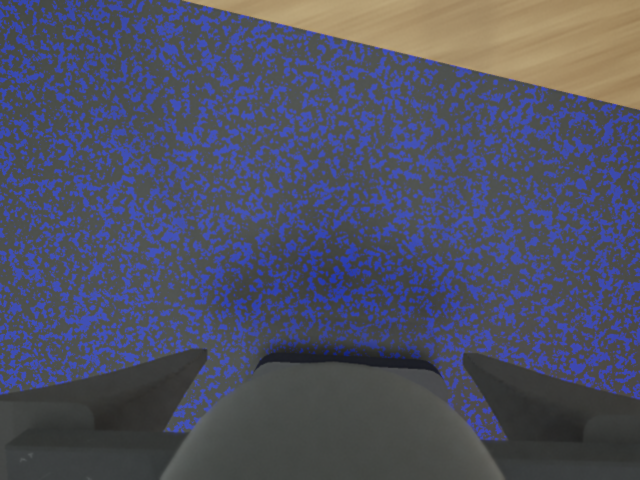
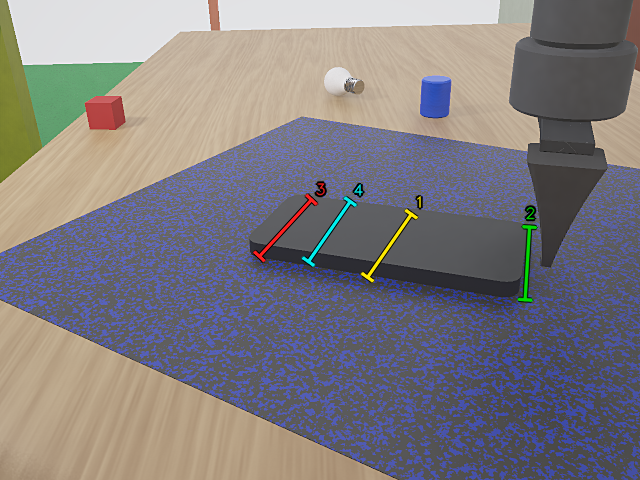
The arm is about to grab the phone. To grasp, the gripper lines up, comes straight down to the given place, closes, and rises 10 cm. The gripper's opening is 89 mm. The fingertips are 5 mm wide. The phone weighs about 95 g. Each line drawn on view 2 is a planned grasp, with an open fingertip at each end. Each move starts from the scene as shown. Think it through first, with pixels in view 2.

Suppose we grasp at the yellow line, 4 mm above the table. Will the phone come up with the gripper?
Open fingertips: (367, 277) and (411, 214)
Way in: clear.
The fingers overlap it by 6 mm from their tips.
Width at the pads: 77 mm
Once gripped, the pads press on it head-on.
Weight: about 95 g
Center of mass: (388, 238), 3 mm horizontally from the middle of where it's gripped
The pads can hold that.
Answer: Yes

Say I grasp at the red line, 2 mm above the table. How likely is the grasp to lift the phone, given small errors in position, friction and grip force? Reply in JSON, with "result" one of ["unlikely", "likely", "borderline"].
Open fingertips: (259, 256) and (311, 199)
Way in: clear.
The fingers overlap it by 7 mm from their tips.
Width at the pads: 76 mm
Once gripped, the pads press on it head-on.
Weight: about 95 g
Center of mass: (388, 238), 69 mm horizontally from the middle of where it's gripped
The pads can hold that.
Answer: {"result": "likely"}
